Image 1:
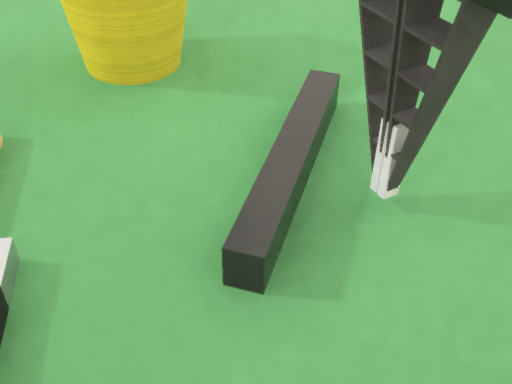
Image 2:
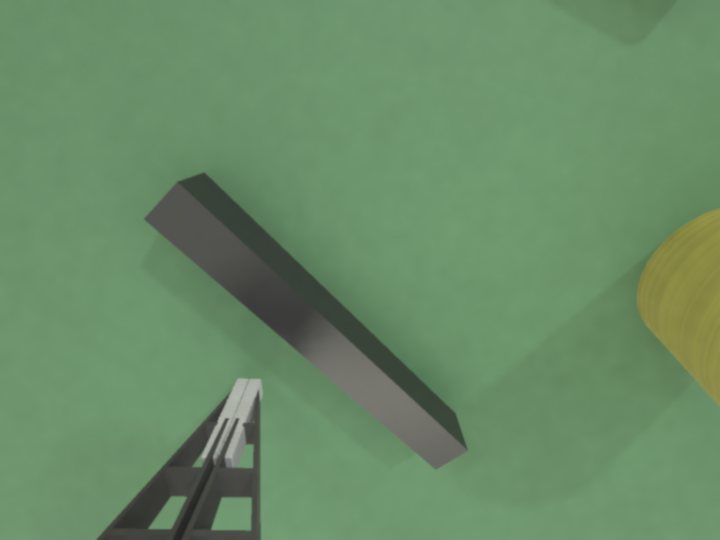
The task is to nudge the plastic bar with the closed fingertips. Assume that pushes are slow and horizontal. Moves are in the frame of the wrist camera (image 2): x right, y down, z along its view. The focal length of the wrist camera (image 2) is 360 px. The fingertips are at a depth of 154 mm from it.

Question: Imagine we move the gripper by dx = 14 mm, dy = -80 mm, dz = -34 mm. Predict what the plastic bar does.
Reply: It slides, and turns clockwise by about 25° (seen from above).

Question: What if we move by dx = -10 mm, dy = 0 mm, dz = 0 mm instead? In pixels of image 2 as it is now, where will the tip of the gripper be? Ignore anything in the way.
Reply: [226, 386]

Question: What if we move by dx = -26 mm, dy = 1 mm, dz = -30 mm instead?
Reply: [148, 418]

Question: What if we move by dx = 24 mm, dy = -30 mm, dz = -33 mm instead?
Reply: [291, 328]
